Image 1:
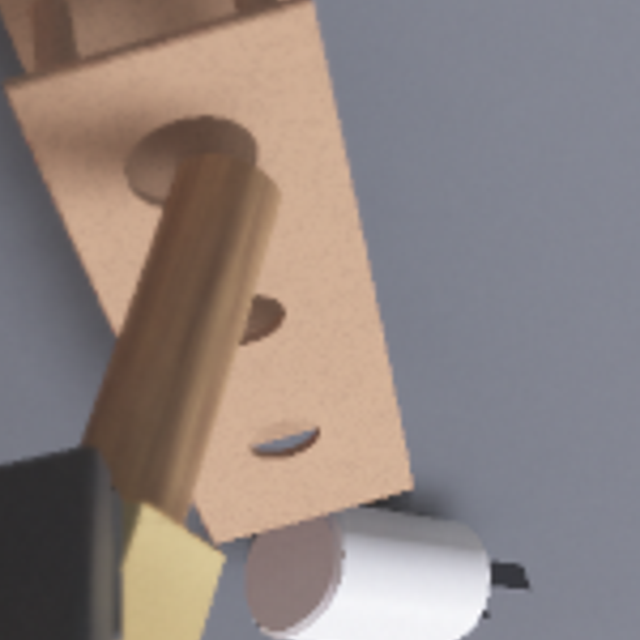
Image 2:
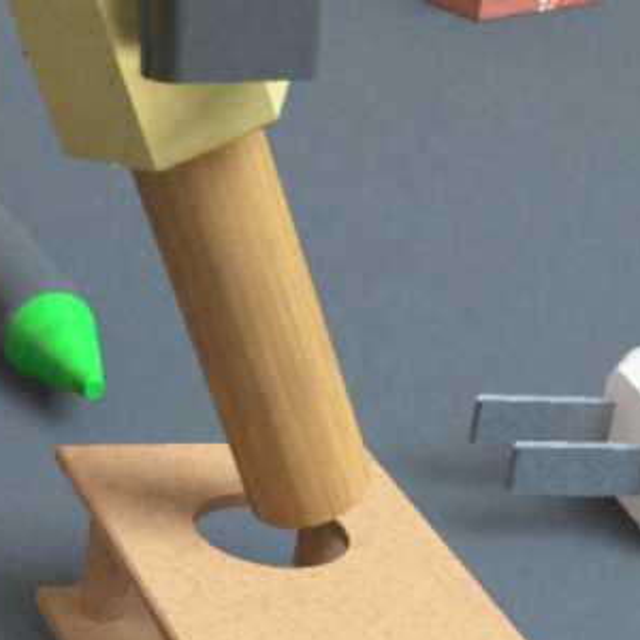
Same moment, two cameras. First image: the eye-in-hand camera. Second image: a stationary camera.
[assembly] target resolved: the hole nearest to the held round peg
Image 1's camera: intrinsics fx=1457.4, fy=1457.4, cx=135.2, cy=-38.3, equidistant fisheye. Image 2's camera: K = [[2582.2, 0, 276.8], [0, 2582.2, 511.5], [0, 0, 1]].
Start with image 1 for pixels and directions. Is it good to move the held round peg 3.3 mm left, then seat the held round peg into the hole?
No. Swing the held round peg's back end 26.6 deg right and 2.2 deg towards the camera, pivoting on its tip. Then make that move, and slide it straight in.
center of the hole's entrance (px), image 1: (192, 164)
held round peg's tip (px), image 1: (228, 188)
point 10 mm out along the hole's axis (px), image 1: (208, 228)
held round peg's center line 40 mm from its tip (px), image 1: (126, 499)
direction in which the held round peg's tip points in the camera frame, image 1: [0.29, -0.70, 0.66]
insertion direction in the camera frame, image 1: [-0.15, -0.62, 0.77]
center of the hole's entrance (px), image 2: (271, 529)
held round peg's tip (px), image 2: (310, 488)
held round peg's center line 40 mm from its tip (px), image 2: (195, 145)
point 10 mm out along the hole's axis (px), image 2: (287, 440)
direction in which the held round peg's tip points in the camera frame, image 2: [0.27, 0.77, 0.57]
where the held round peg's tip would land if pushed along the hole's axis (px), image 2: (303, 530)
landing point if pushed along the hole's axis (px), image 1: (220, 158)
